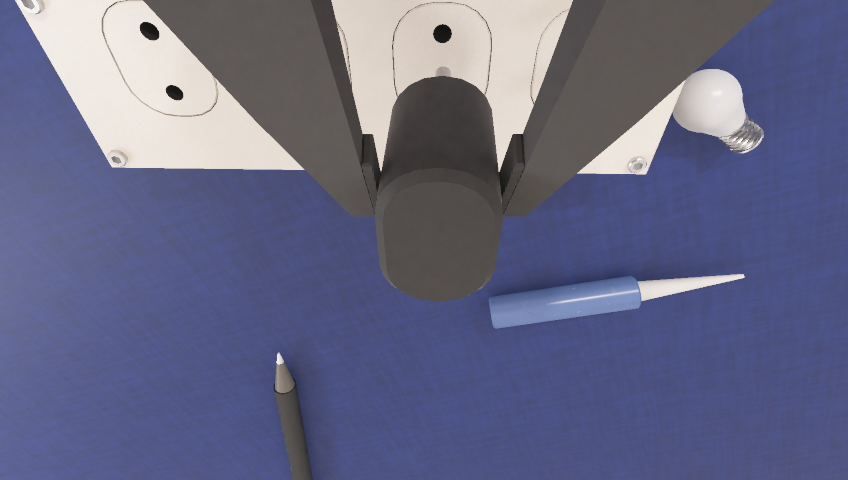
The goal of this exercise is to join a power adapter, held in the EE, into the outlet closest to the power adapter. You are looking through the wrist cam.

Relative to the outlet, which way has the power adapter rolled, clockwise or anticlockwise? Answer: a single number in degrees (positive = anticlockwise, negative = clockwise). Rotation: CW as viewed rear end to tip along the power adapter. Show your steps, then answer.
Across its tip, its midline runs from (434, 104) to (449, 105)
Matched to the outlet, that would run from (434, 104) to (449, 105)
So it's rolled about 0°
So: 0
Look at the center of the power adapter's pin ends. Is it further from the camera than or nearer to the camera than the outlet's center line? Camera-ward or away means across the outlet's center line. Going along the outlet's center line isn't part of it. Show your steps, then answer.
Tip at (442, 105), outlet at (441, 66)
Gap along the axis ≈ 13.6 mm
Pushed straight in, it lands at (441, 82)
Its miss has a component of 16.0 px further from the camera
Scale that way ≈ 3.16 px/mm
Offset = 16.0 / 3.16 = 5.1 mm
So: further
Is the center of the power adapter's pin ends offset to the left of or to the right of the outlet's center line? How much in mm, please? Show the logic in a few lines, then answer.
Tip at (442, 105), outlet at (441, 66)
Gap along the axis ≈ 13.6 mm
Pushed straight in, it lands at (441, 82)
Its miss has a component of 0.2 px to the right
Scale that way ≈ 3.33 px/mm
Offset = 0.2 / 3.33 = 0.1 mm
So: right, 0.1 mm
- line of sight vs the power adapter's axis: 30 degrees
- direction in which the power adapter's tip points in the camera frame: [0.04, -0.71, 0.70]
